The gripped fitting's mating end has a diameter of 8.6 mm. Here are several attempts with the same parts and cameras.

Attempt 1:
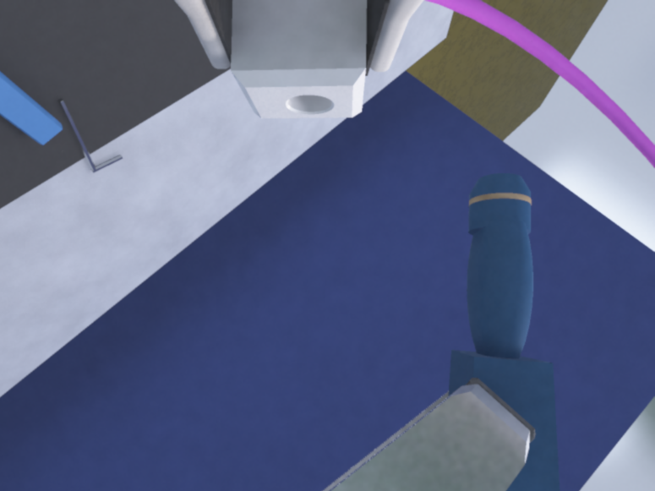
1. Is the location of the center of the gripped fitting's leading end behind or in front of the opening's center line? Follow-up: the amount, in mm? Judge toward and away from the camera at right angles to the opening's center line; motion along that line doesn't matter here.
In front, 13.3 mm
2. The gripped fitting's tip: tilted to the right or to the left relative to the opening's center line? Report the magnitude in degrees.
Right, 2°
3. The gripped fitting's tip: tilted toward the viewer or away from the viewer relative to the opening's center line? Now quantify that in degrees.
Away, 6°
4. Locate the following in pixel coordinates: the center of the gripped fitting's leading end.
[499, 180]
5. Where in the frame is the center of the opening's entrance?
[310, 105]

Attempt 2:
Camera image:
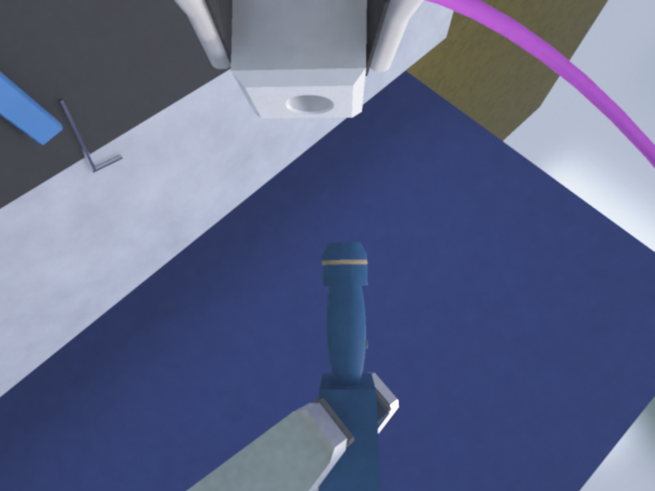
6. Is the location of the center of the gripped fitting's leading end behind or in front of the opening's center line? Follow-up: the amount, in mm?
In front, 1.3 mm
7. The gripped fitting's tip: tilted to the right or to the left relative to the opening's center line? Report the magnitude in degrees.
Left, 2°
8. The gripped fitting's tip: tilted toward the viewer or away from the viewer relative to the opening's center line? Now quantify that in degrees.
Toward, 1°
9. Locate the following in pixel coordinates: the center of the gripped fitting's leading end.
[344, 243]
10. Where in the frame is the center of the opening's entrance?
[310, 105]

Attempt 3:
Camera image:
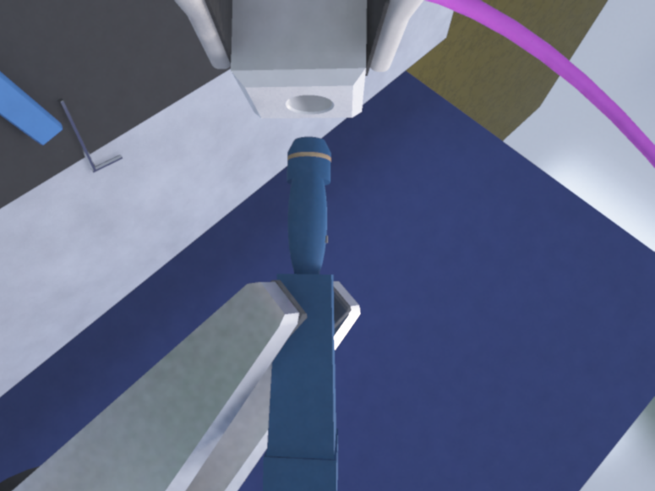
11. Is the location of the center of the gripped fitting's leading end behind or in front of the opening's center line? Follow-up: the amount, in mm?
0.0 mm
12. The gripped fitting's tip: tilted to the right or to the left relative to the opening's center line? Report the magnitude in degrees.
0°
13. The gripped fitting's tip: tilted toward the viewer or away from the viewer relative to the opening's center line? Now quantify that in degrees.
0°
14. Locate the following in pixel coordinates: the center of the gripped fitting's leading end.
[309, 141]
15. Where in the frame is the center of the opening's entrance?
[310, 105]

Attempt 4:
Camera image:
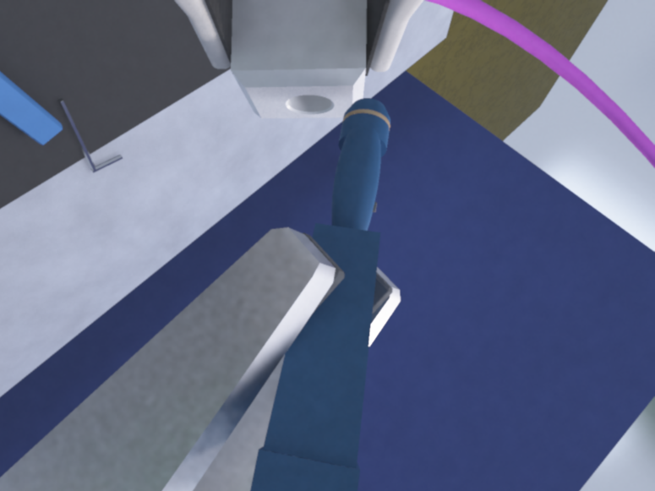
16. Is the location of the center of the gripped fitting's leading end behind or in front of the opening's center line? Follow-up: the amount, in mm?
In front, 5.7 mm
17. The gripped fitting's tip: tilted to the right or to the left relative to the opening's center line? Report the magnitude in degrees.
Right, 8°
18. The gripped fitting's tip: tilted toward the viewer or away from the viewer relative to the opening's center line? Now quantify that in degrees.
Away, 16°
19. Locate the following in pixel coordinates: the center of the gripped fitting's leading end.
[368, 109]
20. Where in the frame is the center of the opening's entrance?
[310, 105]

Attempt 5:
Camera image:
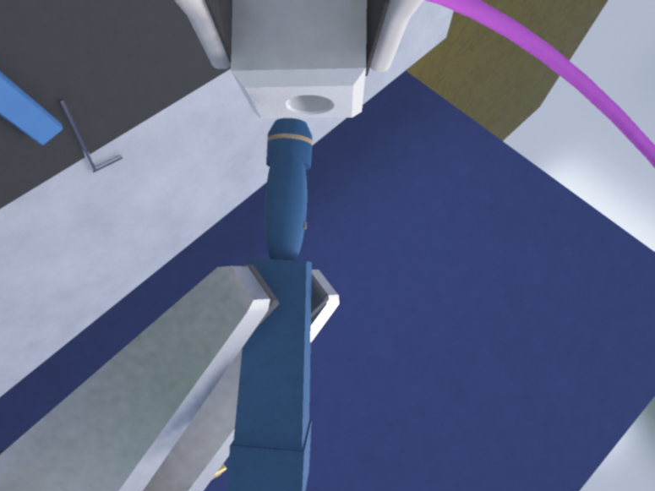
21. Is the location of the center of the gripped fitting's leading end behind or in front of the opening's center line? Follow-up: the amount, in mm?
In front, 2.8 mm
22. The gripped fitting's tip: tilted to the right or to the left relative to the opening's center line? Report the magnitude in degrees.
Right, 2°
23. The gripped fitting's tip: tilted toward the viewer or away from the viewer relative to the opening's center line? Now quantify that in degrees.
Toward, 1°
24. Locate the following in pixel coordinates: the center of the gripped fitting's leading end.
[290, 123]
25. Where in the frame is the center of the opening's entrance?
[310, 105]

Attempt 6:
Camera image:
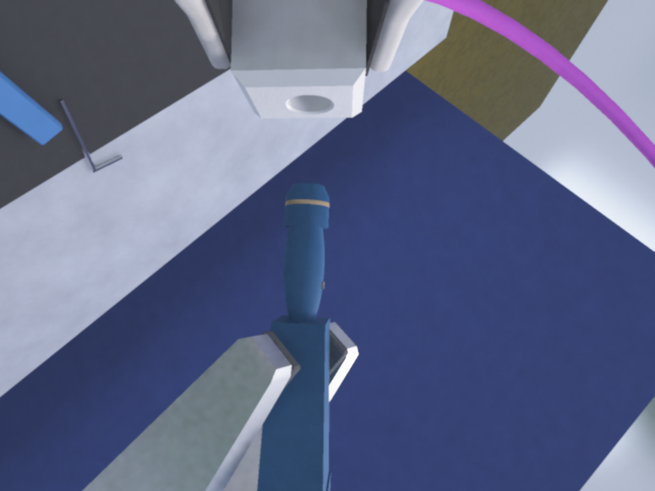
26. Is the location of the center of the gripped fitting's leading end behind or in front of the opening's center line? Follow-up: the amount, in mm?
In front, 0.1 mm
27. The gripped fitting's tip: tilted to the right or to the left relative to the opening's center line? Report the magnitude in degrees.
Right, 1°
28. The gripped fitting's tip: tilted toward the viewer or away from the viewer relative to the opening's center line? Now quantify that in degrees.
Toward, 1°
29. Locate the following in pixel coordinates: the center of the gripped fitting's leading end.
[308, 186]
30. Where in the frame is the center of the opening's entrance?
[310, 105]

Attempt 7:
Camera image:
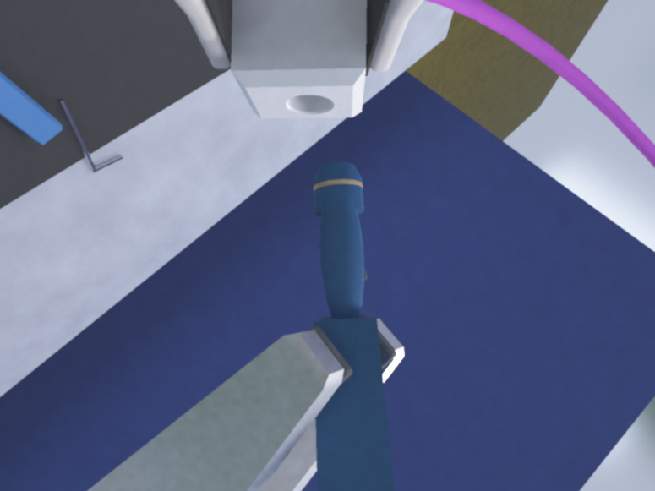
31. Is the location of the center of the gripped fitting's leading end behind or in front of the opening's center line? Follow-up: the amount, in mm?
In front, 8.6 mm
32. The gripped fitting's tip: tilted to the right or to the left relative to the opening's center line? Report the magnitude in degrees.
Left, 4°
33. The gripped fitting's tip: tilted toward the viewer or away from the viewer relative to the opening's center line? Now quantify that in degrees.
Away, 3°
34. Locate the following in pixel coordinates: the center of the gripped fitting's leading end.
[336, 167]
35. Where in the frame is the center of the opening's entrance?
[310, 105]

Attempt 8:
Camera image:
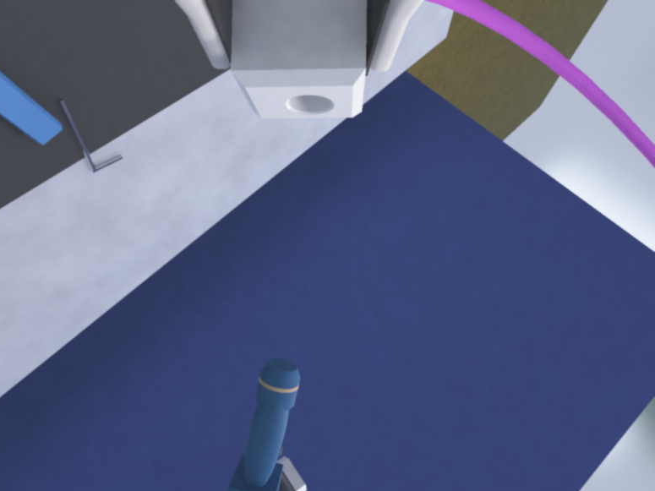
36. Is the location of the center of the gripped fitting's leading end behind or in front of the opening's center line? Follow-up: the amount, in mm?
Behind, 8.0 mm
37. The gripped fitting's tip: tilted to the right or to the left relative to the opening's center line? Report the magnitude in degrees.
Right, 11°
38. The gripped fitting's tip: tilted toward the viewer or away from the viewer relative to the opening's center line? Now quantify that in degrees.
Toward, 11°
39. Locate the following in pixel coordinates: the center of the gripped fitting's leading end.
[282, 364]
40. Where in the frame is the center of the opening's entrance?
[310, 105]
